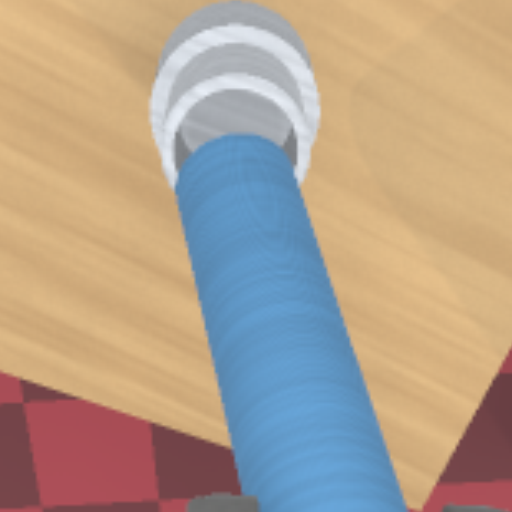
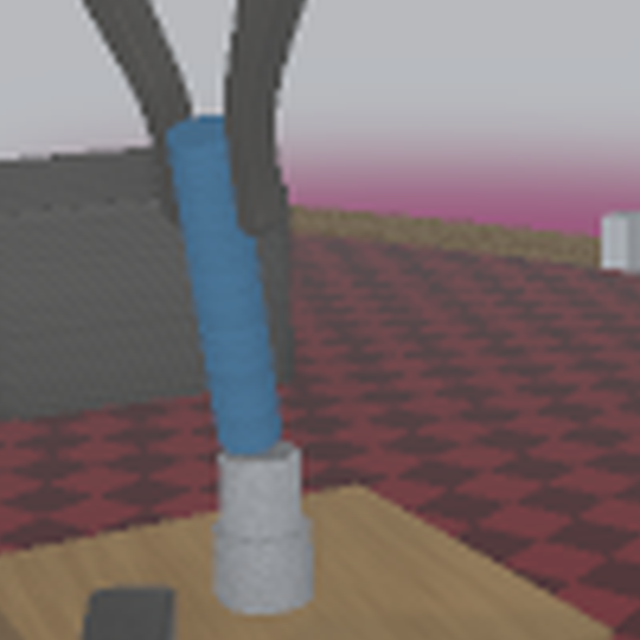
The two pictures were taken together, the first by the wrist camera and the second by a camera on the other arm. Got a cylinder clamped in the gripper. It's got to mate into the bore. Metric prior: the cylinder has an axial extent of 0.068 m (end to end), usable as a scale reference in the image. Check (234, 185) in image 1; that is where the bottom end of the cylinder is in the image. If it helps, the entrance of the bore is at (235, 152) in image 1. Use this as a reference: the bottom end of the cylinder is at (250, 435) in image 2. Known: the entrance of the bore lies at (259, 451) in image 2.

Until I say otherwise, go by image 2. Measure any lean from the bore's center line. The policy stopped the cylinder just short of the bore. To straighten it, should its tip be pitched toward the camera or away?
Its tip should be pitched toward the camera.

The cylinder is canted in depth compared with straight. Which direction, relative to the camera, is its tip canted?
Away from the camera

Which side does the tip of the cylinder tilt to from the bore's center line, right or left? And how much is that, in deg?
right, 5 degrees

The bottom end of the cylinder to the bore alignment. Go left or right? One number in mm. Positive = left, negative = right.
-2

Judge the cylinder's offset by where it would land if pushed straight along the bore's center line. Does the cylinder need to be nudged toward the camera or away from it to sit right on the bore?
Away from it
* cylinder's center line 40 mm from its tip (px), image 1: (310, 455)
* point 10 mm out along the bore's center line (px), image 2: (257, 404)
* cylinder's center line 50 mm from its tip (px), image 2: (216, 218)
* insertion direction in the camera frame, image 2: [0.02, 0.92, 0.38]
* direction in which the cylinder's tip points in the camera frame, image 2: [0.10, 0.74, 0.67]
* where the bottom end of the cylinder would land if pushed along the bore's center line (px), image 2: (250, 454)
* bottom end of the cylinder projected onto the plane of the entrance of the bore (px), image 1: (234, 173)

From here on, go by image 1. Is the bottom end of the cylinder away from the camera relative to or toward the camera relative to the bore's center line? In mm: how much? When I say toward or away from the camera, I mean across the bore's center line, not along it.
away, 2 mm

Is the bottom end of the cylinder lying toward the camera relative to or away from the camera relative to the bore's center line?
away

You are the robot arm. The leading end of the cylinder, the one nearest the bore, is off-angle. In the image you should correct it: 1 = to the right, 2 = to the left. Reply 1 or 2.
1
